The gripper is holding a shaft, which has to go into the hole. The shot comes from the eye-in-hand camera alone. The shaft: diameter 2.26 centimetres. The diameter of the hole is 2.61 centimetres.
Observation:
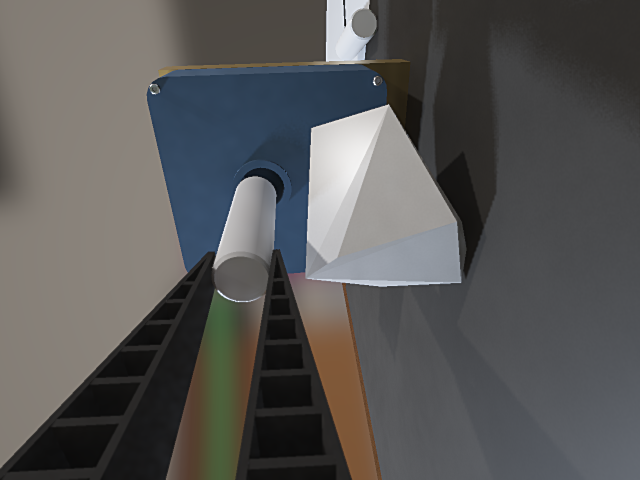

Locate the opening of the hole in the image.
[262, 188]

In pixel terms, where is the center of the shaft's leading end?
[256, 195]

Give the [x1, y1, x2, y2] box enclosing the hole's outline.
[239, 167, 284, 208]

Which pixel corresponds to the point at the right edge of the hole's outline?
[284, 191]

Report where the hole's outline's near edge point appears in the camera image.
[264, 167]

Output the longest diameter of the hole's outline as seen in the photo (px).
45 px

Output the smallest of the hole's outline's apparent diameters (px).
41 px

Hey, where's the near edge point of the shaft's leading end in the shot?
[257, 178]

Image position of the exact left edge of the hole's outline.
[239, 186]

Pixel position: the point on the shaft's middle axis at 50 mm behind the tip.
[249, 235]

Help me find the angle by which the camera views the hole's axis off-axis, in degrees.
22°

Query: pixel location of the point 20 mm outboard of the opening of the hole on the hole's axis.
[261, 202]

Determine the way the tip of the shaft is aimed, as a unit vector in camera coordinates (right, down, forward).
[-0.08, -0.47, 0.88]

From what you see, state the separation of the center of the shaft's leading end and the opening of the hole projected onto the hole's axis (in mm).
11.9 mm

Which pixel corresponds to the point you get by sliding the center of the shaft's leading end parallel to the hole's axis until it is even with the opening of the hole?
[256, 187]

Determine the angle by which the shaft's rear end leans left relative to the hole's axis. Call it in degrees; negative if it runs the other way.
1

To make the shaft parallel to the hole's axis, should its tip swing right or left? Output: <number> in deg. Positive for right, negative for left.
-1

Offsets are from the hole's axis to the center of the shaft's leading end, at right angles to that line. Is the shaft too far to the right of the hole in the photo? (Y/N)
N

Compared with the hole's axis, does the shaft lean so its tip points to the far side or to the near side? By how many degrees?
Far side, 1°

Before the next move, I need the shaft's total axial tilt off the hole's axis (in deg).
2°
